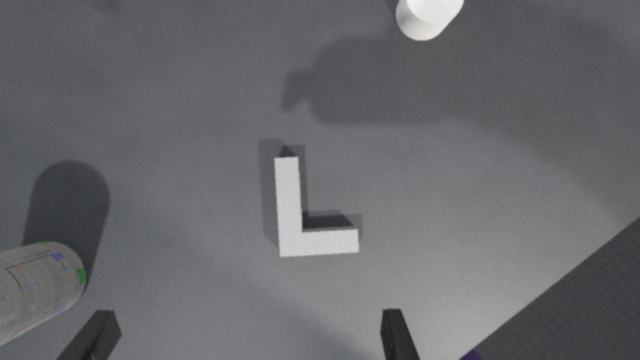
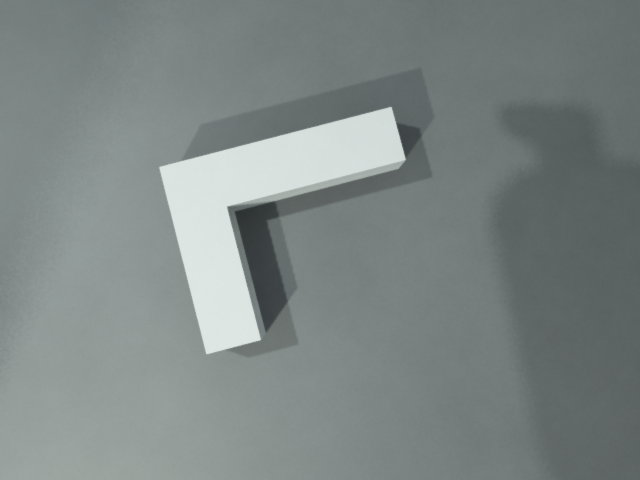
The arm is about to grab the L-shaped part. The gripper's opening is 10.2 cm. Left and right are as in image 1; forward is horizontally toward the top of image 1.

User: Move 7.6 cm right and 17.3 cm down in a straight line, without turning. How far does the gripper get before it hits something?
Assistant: About 17.9 cm
